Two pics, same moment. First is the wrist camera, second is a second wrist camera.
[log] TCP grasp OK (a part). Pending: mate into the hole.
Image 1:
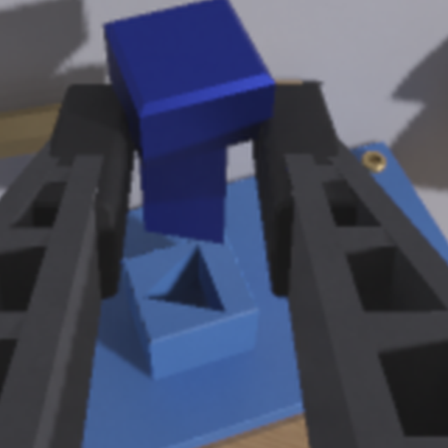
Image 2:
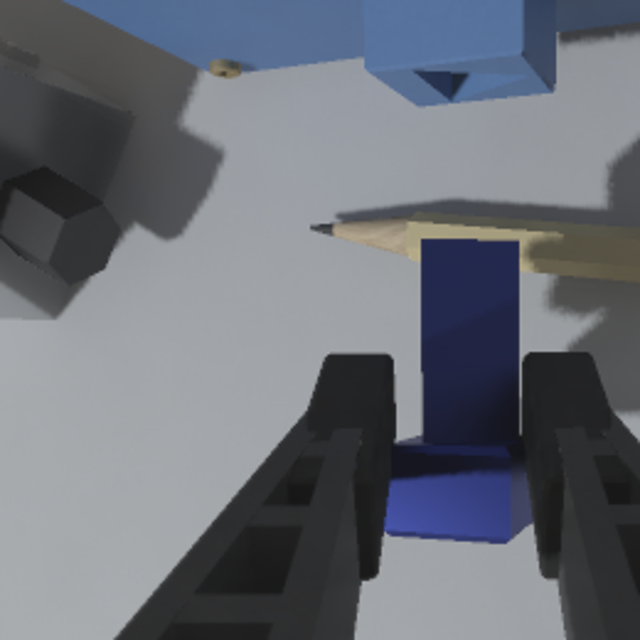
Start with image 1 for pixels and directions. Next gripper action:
It's lined up and straight, so push it straight in.
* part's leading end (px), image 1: (188,218)
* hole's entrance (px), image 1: (188,283)
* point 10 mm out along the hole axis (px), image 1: (188,253)
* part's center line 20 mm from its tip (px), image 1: (187,139)
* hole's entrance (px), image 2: (464,83)
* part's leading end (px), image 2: (464,242)
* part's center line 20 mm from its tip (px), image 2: (464,394)
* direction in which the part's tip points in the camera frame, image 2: [-0.01, -1.00, -0.08]
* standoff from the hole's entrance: 20 mm
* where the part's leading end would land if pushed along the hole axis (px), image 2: (463,83)
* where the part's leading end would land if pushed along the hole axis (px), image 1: (189,283)
